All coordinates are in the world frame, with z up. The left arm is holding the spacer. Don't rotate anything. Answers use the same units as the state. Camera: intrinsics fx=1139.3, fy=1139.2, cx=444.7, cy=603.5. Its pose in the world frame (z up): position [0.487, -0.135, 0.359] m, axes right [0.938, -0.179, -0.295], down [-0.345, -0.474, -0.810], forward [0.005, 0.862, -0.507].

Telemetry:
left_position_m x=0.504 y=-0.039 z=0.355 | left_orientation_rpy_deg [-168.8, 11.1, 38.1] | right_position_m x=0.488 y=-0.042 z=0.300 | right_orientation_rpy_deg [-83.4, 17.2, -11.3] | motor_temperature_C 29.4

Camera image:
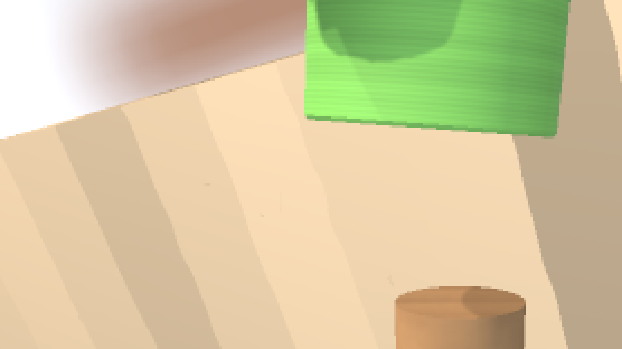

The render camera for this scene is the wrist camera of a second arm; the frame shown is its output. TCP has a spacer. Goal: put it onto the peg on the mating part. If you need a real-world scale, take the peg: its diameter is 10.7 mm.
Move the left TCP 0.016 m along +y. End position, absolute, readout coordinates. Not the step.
x=0.504 y=-0.023 z=0.355

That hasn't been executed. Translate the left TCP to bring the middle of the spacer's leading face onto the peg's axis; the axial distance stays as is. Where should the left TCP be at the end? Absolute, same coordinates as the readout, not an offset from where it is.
x=0.506 y=-0.041 z=0.354
